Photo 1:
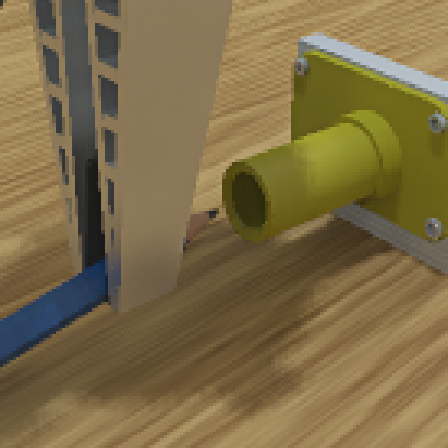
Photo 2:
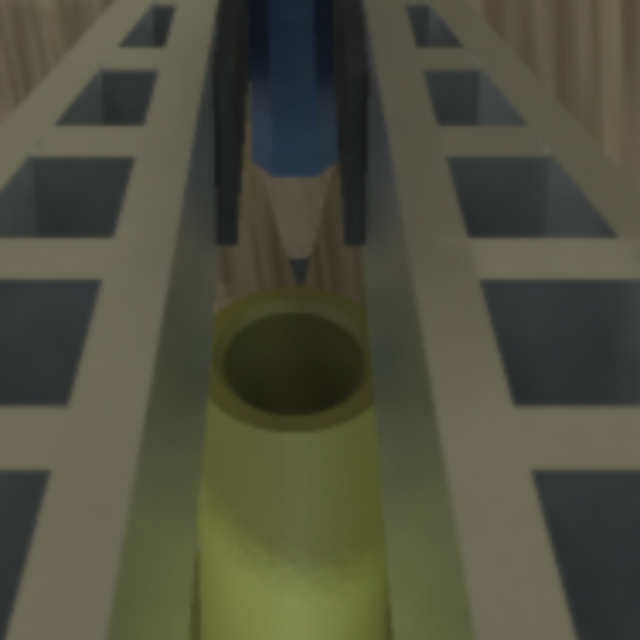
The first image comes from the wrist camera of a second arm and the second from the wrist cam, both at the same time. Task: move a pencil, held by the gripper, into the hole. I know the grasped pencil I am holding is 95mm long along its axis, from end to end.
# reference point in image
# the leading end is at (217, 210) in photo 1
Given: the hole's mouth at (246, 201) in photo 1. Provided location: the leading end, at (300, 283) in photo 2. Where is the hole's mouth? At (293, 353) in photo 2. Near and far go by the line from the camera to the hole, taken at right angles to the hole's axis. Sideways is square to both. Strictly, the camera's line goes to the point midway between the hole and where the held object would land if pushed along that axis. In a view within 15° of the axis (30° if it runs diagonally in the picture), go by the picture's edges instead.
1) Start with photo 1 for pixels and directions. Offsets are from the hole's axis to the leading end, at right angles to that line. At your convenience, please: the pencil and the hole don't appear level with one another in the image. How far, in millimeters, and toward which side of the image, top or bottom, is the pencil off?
Toward the top, 0.7 mm

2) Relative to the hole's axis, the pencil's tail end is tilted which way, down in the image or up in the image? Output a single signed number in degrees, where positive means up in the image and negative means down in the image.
-8.8

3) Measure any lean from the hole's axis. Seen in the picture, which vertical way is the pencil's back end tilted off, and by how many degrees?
Down, 8.8°
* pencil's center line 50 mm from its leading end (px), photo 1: (62, 305)
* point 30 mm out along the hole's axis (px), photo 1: (158, 236)
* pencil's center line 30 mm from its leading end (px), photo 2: (291, 18)
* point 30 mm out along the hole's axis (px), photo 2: (294, 117)
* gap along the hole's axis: 9.7 mm
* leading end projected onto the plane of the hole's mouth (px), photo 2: (300, 356)
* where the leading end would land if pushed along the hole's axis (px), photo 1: (244, 199)

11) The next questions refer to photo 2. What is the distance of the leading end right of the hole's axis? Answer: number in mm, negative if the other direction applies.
0.7
